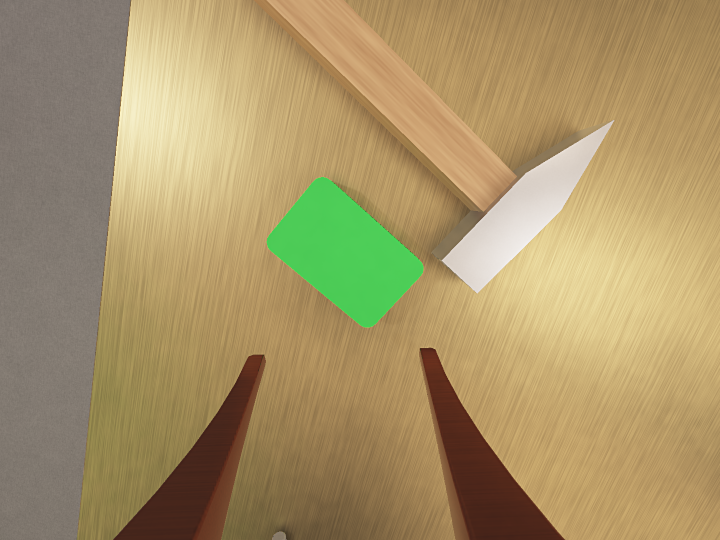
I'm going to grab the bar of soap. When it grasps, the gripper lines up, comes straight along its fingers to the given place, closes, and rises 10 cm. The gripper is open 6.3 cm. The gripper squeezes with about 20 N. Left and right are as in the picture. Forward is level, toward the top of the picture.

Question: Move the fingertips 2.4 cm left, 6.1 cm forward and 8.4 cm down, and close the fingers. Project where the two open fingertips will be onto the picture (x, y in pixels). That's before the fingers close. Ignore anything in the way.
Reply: (258, 202) and (360, 198)

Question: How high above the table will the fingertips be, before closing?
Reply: 0.6 cm

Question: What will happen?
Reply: A finger hits the bar of soap on the way in.
